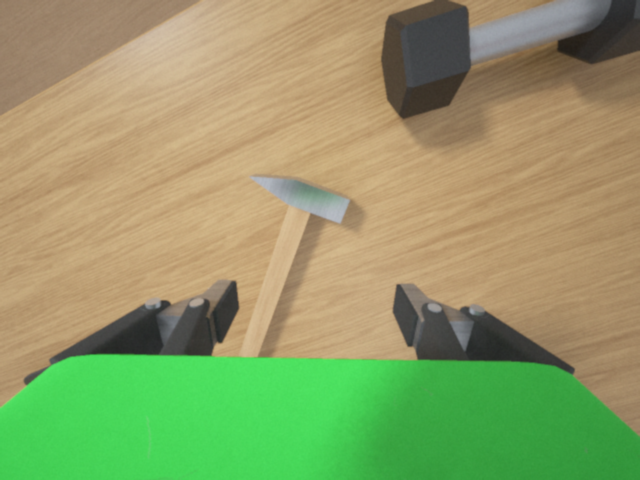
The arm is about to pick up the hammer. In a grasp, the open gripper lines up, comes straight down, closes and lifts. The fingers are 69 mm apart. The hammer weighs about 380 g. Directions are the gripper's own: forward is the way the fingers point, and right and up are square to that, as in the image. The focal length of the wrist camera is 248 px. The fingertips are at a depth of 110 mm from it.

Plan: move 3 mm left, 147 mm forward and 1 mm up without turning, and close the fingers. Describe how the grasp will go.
It's held firmly, and lifts cleanly.

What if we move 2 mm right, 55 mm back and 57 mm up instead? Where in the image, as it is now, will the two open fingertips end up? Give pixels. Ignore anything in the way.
(108, 177) and (552, 189)

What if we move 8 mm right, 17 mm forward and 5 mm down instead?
(264, 283) and (398, 286)

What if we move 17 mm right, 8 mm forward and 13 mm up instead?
(278, 260) and (428, 263)

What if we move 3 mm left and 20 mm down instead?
(235, 329) and (382, 332)
